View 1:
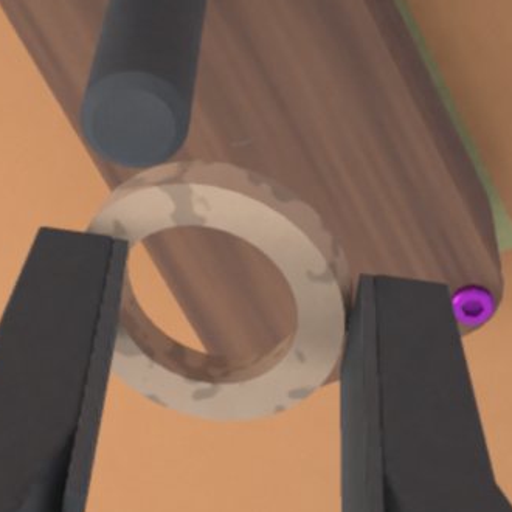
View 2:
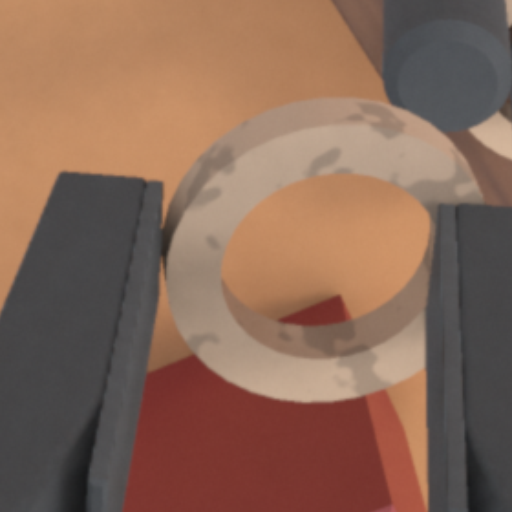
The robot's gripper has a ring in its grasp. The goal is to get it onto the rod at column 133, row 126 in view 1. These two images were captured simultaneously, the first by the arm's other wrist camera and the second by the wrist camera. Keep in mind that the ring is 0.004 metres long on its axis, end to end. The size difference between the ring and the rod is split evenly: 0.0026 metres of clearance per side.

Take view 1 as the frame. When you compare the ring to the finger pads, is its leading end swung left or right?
Right
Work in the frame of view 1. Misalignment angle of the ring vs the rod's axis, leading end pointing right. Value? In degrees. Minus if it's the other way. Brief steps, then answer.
Leading end at (217, 280)
10 mm back along its center line: (187, 344)
If it were straight, that would be at (210, 346)
The difference has a component of 23.0 px left
At about 11.94 px/mm, that's 23.0 / 11.94 = 1.9 mm
Its tail end leans asin(1.9 / 10) = 11° that way, so its leading end points right
Answer: 11
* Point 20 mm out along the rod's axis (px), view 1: (112, 232)
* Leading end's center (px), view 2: (322, 236)
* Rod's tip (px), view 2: (447, 84)
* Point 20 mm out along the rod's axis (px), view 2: (452, 213)
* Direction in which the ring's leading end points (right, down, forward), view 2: [-0.13, -0.48, 0.87]
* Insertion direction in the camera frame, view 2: [0.06, -0.50, 0.87]
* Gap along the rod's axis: 24.9 mm
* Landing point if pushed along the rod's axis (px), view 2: (332, 73)
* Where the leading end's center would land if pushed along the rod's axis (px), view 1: (230, 142)
